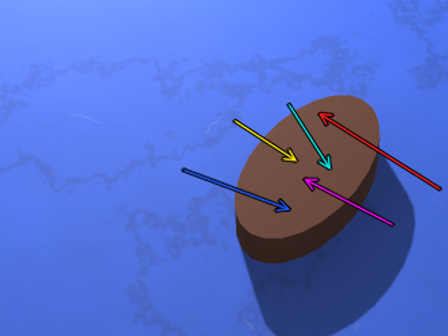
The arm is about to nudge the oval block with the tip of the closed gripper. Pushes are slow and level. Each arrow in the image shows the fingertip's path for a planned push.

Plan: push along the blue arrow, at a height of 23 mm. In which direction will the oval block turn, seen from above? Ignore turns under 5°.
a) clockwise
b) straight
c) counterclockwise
c
